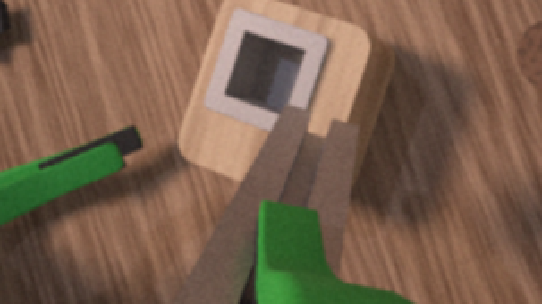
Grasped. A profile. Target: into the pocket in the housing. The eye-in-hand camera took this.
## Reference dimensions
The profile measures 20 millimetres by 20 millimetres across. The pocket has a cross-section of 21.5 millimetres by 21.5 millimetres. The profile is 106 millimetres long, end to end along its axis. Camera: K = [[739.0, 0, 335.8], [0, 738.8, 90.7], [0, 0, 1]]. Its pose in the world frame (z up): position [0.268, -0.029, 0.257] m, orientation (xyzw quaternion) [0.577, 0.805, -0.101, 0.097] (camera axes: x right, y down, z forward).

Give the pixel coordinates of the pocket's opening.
[264, 72]
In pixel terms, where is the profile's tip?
[311, 149]
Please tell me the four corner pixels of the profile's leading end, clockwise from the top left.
[286, 103], [359, 126], [336, 195], [265, 172]
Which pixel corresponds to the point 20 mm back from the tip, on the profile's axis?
[303, 174]
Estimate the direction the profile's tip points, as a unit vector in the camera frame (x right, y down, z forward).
[0.07, -0.22, 0.97]
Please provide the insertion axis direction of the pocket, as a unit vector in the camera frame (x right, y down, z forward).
[0.27, 0.05, 0.96]
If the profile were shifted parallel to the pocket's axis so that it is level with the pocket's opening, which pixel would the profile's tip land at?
[340, 147]
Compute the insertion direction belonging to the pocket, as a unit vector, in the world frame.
[0.00, 0.00, -1.00]
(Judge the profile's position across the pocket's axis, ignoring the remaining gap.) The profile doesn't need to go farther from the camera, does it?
Yes, it does.
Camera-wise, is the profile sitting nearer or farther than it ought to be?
nearer
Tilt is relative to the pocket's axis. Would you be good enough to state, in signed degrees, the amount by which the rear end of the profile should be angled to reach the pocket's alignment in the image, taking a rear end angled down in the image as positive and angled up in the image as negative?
-15°
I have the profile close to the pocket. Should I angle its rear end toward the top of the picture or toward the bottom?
Top
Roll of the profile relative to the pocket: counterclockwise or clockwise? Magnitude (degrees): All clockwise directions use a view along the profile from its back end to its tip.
1 degree clockwise
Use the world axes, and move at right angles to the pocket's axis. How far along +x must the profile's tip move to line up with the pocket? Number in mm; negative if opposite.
-14
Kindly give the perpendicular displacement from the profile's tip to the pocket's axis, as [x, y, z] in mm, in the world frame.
[-13.7, -30.7, 0.0]
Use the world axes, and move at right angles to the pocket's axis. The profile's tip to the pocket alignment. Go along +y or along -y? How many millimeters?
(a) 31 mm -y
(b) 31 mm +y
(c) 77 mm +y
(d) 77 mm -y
a
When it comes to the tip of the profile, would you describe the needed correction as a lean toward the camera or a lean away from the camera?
Toward
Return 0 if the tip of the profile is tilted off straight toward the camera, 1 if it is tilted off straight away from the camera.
1
